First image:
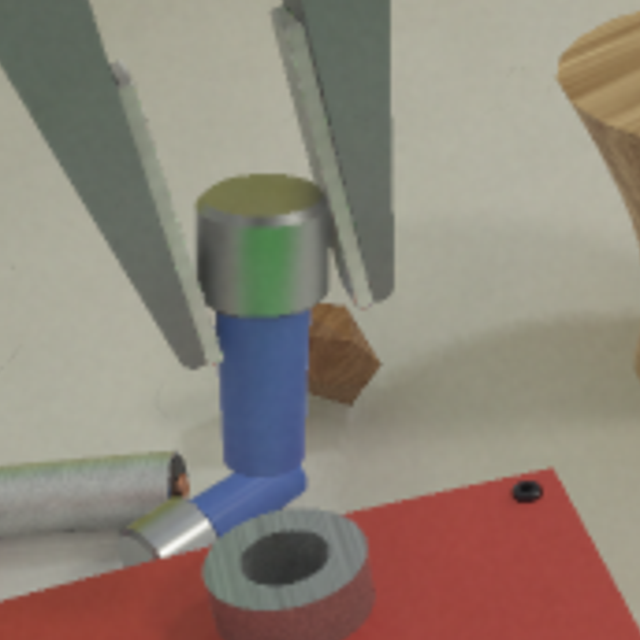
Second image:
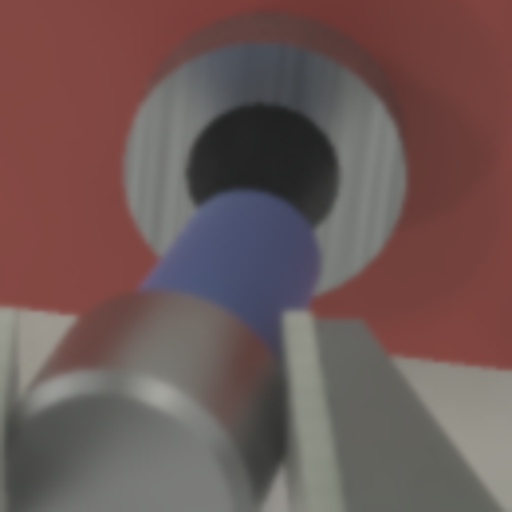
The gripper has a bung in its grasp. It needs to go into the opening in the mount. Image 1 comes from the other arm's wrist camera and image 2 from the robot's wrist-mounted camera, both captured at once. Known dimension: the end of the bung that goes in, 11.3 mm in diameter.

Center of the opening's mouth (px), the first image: [284, 557]
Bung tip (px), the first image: [264, 456]
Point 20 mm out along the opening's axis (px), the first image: [260, 433]
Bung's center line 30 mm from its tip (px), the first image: [263, 241]
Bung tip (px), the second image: [250, 256]
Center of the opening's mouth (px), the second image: [262, 175]
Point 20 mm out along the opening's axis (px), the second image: [245, 276]
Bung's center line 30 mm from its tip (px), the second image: [143, 450]
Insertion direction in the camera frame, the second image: [0.19, -0.35, 0.92]
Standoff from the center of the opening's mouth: 16.4 mm
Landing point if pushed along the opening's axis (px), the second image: [264, 175]
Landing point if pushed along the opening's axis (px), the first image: [283, 557]

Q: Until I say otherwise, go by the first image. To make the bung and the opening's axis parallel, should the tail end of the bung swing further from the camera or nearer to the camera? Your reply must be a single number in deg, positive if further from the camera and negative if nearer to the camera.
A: -2

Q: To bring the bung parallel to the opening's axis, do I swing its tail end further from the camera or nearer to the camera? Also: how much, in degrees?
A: Nearer, 2°
